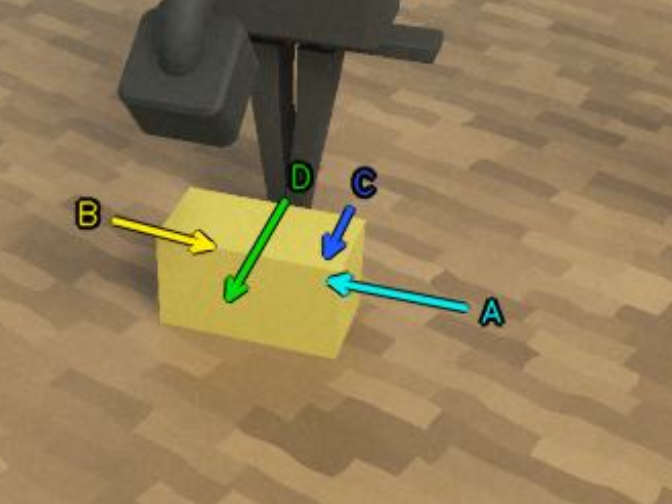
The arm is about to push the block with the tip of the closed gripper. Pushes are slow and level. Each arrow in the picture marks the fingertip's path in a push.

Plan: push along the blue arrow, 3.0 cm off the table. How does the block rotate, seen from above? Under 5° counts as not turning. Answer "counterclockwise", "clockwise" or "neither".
clockwise
